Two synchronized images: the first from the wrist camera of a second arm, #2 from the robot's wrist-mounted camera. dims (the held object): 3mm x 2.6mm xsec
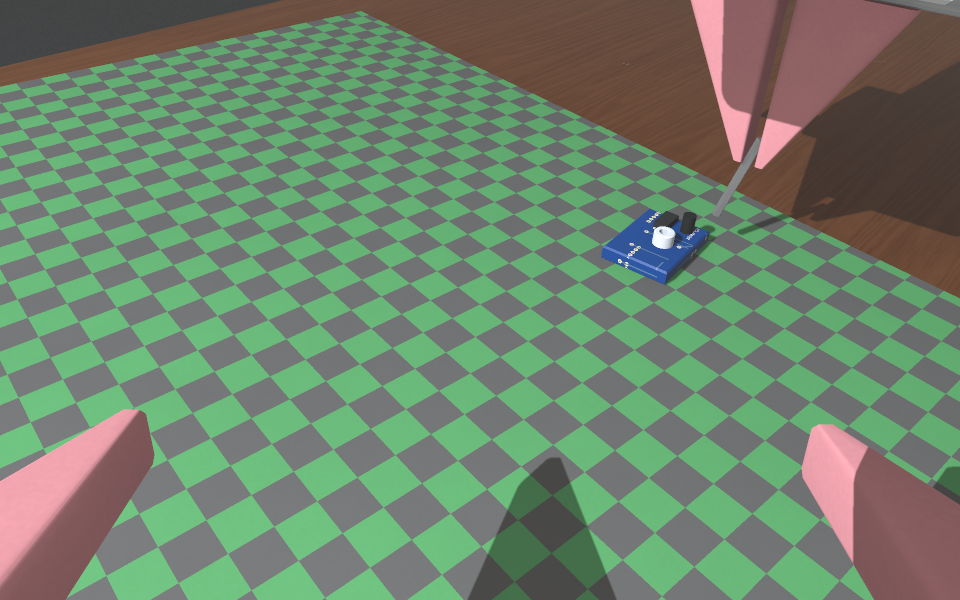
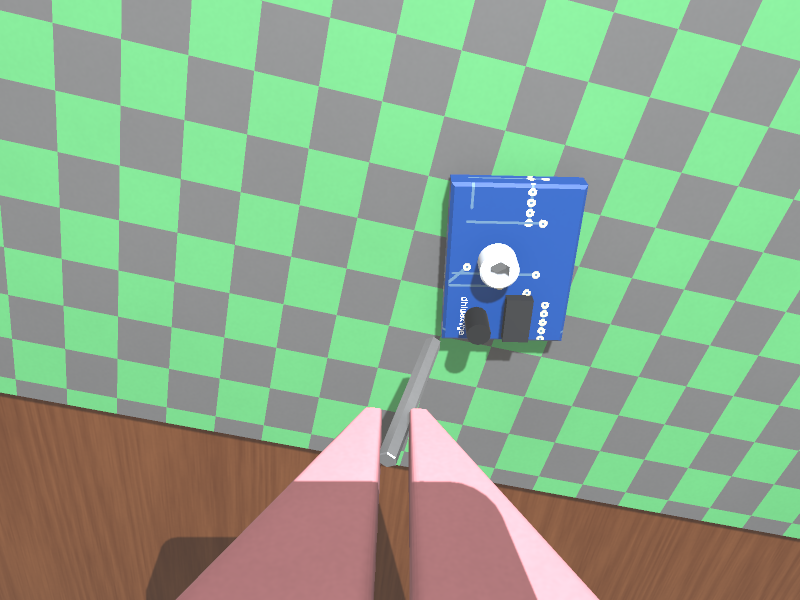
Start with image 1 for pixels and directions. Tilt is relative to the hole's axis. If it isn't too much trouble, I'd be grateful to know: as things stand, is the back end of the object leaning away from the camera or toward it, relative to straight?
Toward

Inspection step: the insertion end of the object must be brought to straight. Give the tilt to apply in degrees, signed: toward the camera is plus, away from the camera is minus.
4°

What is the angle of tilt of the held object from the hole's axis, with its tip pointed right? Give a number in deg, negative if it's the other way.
-14

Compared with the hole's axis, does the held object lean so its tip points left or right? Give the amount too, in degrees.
14° left

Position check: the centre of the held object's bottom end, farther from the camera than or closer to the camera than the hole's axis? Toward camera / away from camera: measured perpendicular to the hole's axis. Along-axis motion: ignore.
Farther

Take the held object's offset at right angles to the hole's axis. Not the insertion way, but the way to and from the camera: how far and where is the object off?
7 mm too far from the camera
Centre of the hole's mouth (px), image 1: [665, 231]
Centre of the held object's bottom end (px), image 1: [715, 214]
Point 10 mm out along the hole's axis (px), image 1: [670, 205]
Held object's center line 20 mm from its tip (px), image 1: [744, 166]
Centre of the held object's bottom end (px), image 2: [433, 343]
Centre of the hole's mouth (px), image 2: [499, 272]
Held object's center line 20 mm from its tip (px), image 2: [405, 413]
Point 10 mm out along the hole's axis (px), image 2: [506, 300]
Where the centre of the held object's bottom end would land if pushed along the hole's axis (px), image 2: [432, 325]
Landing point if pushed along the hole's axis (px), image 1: [711, 229]

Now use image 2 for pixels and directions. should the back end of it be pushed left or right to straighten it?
right
